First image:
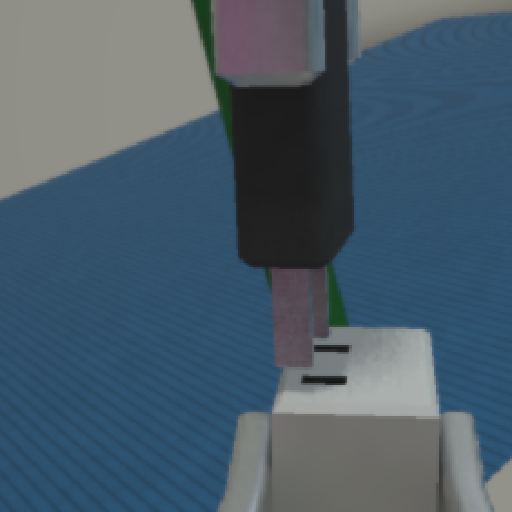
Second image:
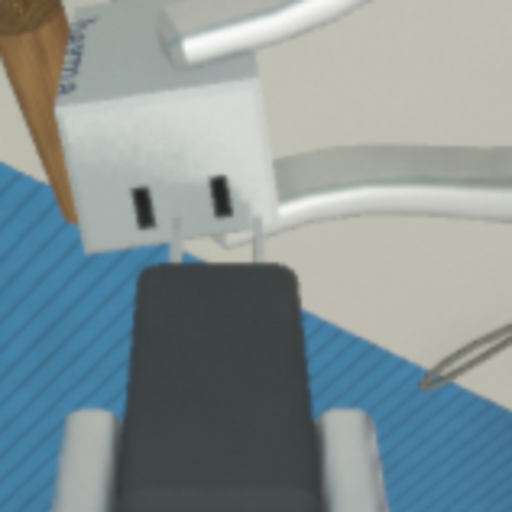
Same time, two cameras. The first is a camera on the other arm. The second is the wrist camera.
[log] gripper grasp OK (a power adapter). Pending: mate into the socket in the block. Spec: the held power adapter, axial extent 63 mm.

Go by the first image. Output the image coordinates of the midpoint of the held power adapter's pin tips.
(303, 351)
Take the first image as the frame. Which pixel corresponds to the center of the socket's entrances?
(326, 363)
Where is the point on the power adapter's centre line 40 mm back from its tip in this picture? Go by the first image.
(294, 122)
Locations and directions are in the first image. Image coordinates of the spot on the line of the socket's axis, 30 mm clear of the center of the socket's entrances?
(327, 200)
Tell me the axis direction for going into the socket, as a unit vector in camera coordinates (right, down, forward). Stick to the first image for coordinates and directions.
[-0.01, 0.99, 0.13]
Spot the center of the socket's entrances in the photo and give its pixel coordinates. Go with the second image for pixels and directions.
(182, 202)
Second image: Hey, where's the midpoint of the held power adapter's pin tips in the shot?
(217, 231)
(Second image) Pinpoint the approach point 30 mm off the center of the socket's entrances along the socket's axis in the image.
(183, 312)
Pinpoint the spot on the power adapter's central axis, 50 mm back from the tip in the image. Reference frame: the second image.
(218, 468)
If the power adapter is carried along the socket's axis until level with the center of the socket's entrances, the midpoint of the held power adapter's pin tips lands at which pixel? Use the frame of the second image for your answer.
(216, 217)
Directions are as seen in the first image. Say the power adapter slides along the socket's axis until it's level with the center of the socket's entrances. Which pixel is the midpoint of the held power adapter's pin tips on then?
(303, 376)
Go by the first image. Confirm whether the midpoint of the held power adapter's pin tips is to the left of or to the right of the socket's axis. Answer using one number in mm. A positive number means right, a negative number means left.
-4.0
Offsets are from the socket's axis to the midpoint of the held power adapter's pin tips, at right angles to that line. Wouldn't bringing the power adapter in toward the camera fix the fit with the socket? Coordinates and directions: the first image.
No
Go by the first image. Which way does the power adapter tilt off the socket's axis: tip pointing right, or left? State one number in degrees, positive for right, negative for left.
2
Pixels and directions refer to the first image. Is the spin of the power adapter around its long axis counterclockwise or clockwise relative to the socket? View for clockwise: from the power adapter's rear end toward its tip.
Clockwise
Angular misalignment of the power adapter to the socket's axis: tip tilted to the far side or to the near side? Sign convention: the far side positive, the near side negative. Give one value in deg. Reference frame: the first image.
-2
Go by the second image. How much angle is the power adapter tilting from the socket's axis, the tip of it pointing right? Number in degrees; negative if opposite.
2
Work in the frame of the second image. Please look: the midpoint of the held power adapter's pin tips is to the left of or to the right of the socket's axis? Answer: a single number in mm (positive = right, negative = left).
5.5
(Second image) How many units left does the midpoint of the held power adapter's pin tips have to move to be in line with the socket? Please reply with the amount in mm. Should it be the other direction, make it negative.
5.5
